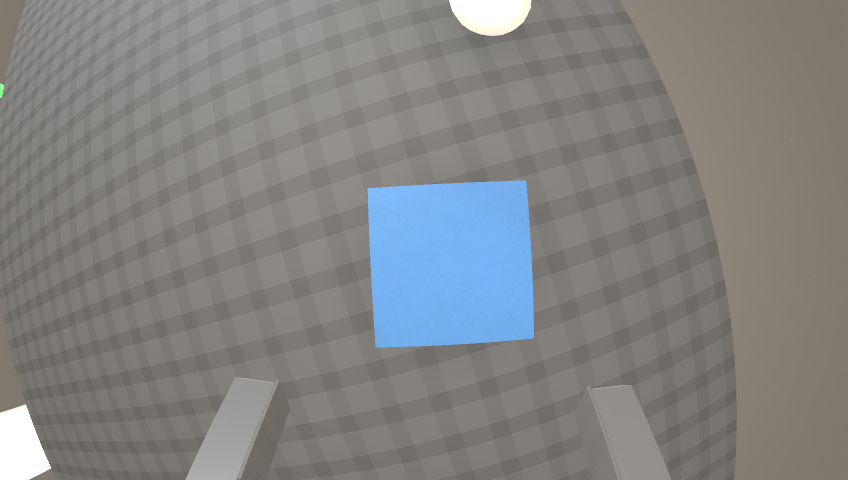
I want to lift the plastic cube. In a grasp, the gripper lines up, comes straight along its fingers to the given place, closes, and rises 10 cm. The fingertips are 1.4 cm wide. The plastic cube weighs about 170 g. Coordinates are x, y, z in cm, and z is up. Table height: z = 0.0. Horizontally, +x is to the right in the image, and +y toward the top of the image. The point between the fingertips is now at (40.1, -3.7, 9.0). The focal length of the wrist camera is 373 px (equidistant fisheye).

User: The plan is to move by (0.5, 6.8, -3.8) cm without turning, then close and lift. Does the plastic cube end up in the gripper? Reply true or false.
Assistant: true

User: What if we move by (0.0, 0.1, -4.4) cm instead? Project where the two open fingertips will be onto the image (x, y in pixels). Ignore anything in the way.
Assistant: (326, 355) and (541, 359)

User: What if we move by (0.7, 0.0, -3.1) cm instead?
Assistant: (334, 368) and (569, 369)

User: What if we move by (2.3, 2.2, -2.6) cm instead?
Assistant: (374, 313) and (614, 311)

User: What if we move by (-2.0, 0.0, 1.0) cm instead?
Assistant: (211, 397) and (523, 420)

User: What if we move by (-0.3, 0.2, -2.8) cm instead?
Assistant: (304, 362) and (544, 367)

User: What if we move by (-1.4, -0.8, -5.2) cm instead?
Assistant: (302, 368) and (503, 376)

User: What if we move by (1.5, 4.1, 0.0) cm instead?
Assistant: (328, 259) and (631, 262)

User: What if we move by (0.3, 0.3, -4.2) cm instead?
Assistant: (331, 351) and (549, 354)
